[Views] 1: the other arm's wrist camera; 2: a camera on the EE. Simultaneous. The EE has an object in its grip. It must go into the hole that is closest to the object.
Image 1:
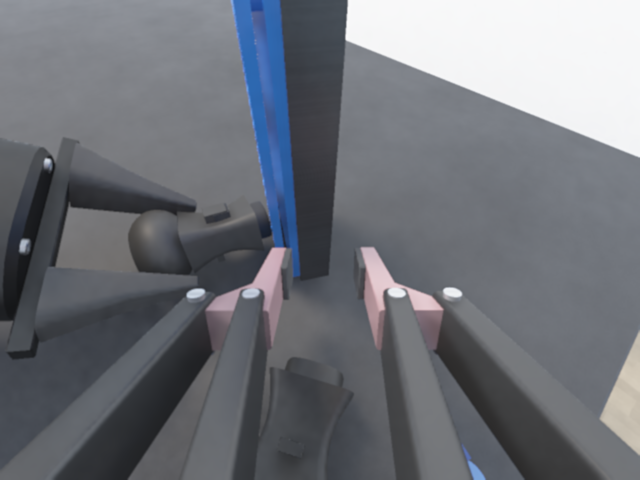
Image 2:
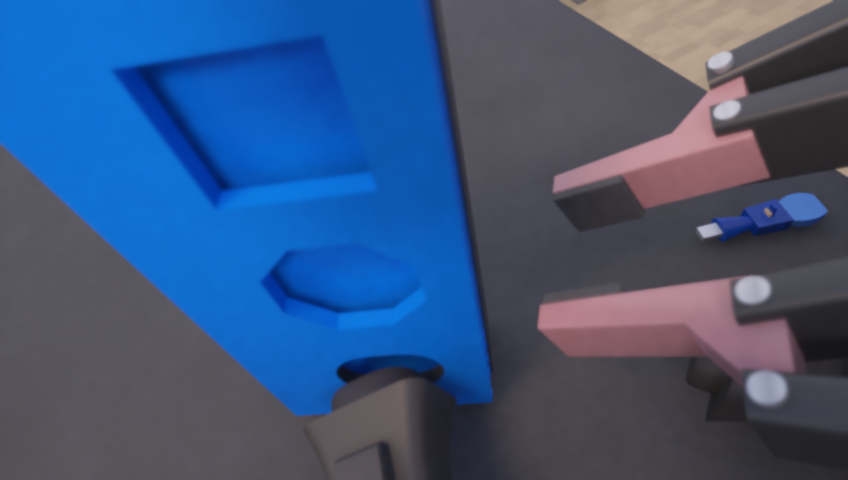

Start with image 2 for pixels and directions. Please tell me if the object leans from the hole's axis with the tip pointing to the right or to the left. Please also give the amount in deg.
left, 11°
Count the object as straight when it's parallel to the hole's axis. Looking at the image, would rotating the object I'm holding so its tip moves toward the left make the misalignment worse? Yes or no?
Yes
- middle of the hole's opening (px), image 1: [270, 218]
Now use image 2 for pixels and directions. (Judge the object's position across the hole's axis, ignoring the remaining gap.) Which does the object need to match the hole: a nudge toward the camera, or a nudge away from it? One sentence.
It needs a nudge toward the camera.
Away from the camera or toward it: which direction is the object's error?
Away from the camera.
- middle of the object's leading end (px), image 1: [265, 218]
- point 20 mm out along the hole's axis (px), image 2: [387, 462]
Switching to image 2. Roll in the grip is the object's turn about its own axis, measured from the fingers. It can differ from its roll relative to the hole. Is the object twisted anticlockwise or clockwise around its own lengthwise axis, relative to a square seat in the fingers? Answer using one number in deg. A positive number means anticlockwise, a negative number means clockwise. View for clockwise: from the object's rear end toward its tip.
30
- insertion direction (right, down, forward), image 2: [-0.01, -0.79, 0.61]
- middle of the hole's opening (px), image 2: [390, 373]
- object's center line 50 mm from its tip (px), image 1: [165, 247]
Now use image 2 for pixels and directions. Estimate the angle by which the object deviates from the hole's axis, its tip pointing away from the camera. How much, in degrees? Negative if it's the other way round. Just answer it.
4
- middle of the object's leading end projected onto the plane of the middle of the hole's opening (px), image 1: [269, 217]
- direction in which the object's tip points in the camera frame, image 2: [-0.20, -0.74, 0.64]
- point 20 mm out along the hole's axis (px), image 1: [230, 224]
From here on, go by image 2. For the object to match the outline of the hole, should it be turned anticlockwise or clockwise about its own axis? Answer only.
clockwise
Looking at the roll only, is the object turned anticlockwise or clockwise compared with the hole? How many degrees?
anticlockwise, 20°
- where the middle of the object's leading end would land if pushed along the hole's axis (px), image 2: [378, 379]
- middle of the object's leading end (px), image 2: [377, 388]
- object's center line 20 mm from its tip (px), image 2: [390, 475]
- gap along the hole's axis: 2.3 mm
